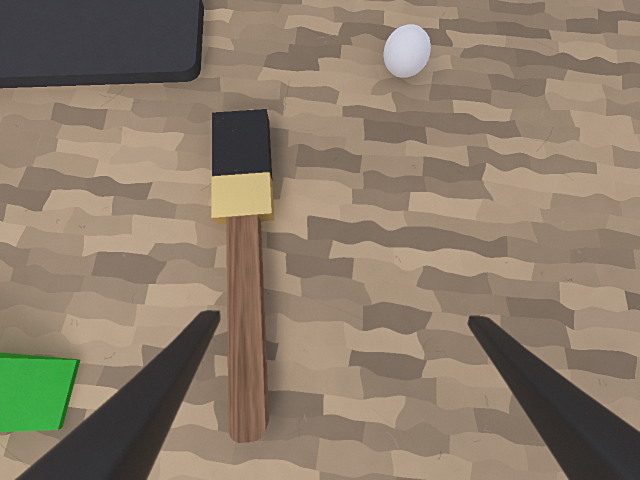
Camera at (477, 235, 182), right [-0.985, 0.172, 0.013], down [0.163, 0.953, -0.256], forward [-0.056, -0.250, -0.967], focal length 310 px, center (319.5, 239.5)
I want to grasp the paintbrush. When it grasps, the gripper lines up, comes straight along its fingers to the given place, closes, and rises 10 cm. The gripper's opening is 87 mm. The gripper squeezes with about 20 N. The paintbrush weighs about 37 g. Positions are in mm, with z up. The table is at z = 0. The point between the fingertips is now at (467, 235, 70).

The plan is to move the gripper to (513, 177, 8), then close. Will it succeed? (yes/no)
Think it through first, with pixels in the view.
Open fingertips: (163, 230) and (313, 234)
Their height above the table: 8 mm
Way in: clear.
The fingers overlap it by 6 mm from their tips.
Width at the pads: 18 mm
Once gripped, the pads press on it about 5° from head-on.
Weight: about 37 g
Center of mass: (244, 232)
The pads can hold that.
Answer: yes

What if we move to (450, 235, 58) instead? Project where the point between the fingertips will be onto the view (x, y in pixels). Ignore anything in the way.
(384, 310)

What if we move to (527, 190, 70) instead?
(166, 225)
